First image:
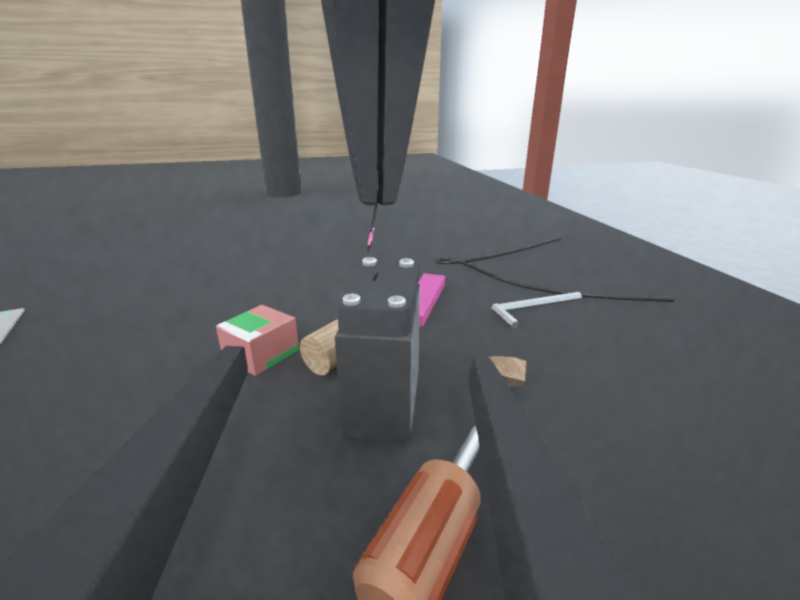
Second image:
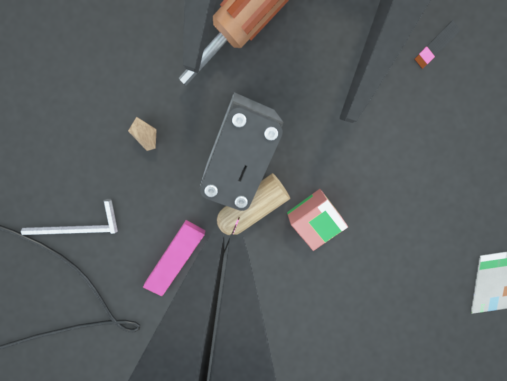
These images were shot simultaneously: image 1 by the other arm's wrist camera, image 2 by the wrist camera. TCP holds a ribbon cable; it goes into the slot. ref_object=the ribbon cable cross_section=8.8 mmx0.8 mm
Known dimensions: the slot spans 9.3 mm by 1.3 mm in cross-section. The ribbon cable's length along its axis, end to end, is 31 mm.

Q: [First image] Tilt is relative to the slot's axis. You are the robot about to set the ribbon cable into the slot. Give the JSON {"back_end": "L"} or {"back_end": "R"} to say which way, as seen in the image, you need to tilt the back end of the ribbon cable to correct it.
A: {"back_end": "L"}
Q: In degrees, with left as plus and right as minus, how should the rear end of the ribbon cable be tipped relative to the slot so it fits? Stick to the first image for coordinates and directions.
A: +11°
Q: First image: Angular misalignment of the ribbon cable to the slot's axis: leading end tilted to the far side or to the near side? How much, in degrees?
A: 1° to the far side
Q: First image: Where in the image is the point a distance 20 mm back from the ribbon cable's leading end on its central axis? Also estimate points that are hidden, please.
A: (375, 209)
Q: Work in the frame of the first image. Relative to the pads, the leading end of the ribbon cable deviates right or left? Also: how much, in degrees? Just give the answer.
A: 7° left
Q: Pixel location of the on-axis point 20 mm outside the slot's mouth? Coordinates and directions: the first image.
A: (374, 231)
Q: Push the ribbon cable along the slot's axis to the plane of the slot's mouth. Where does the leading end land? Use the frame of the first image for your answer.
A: (369, 254)
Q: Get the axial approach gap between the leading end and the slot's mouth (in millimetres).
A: 2.3
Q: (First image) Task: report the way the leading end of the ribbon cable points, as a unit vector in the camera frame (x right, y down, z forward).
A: [-0.18, 0.88, 0.44]
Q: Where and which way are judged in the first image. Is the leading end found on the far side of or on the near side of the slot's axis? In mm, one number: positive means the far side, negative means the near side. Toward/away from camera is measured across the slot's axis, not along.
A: 28.2
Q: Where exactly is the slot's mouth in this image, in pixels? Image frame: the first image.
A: (375, 276)
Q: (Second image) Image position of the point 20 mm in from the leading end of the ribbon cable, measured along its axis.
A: (229, 240)
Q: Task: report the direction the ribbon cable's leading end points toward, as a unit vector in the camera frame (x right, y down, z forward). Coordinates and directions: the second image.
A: [0.12, -0.32, 0.94]
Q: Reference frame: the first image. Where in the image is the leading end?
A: (368, 249)
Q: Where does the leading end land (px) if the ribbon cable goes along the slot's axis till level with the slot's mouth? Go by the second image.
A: (236, 221)
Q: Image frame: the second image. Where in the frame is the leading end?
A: (236, 223)
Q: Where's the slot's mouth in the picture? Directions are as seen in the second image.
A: (242, 173)
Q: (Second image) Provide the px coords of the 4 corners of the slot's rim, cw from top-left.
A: (244, 165), (247, 166), (240, 181), (238, 181)
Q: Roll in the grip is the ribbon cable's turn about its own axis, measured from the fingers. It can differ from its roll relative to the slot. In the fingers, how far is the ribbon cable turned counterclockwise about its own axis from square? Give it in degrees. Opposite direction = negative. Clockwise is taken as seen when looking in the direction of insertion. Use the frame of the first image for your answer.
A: -18
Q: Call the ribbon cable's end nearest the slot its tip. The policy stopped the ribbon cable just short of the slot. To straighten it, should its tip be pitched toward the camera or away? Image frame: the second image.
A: Its tip should be pitched toward the camera.
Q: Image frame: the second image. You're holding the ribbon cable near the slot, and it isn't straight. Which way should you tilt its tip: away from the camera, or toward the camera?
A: toward
